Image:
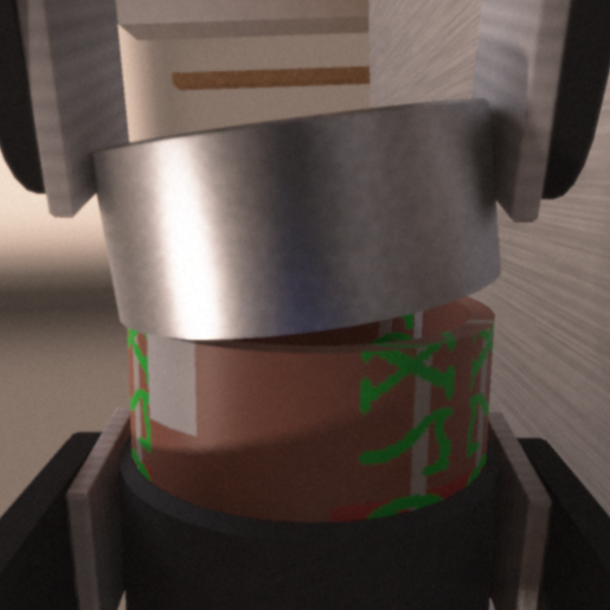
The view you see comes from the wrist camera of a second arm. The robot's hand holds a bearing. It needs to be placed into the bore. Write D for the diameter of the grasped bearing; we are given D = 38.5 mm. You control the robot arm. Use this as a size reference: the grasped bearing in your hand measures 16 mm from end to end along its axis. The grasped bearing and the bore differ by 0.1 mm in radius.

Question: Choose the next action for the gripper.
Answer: Tilt the bearing's tail end 8° right, pivoting on its leading end. Shift the bearing 13 mm to the far side. Then push it straight in.
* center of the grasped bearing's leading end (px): [308, 284]
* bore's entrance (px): [310, 305]
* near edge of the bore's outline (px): [310, 345]
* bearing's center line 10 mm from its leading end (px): [296, 187]
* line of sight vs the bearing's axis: 79°
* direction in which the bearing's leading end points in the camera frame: [0.13, 0.97, 0.20]
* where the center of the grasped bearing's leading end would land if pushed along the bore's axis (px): [308, 331]
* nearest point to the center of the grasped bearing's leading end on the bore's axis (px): [310, 265]
